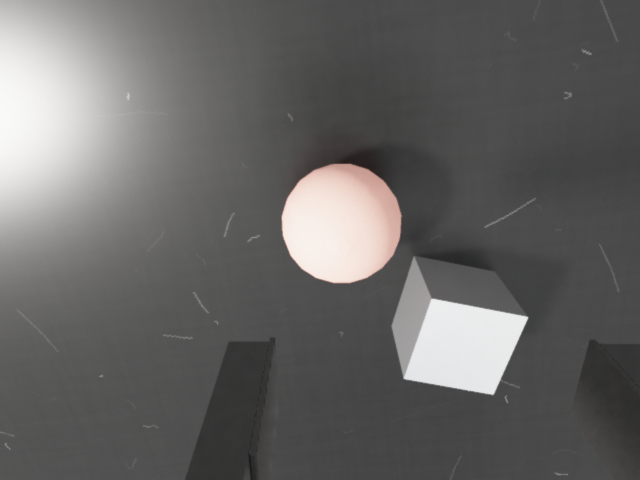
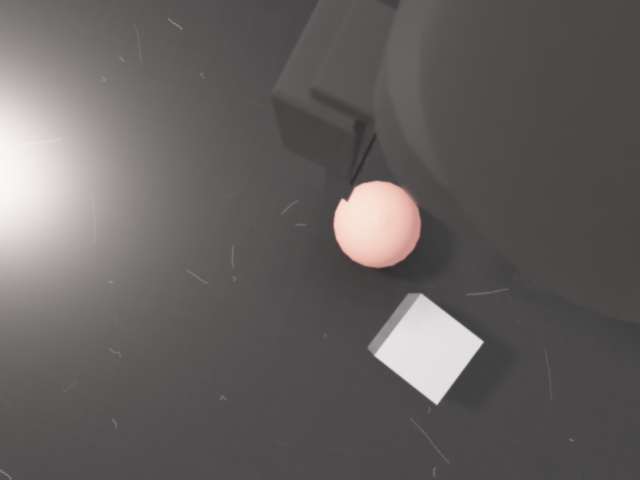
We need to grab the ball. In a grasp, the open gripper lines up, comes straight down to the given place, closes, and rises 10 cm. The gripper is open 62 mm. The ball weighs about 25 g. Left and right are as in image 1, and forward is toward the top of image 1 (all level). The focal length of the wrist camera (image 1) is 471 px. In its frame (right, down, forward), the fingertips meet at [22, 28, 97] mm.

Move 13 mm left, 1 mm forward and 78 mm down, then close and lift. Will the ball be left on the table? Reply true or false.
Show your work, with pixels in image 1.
Open fingertips: [261, 230] and [434, 231]
Their height above the table: 26 mm
Way in: clear.
The fingers overlap it by 17 mm from their tips.
Width at the pads: 40 mm
Once gripped, the pads press on it about 10° from head-on.
Weight: about 25 g
Center of mass: [341, 223], 1 mm horizontally from the middle of where it's gripped
The pads can hold that.
Answer: false

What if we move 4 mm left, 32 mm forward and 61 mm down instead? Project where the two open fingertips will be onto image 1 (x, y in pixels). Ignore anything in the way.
[279, 155] and [487, 155]

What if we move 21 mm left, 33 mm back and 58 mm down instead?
[236, 341] and [415, 342]
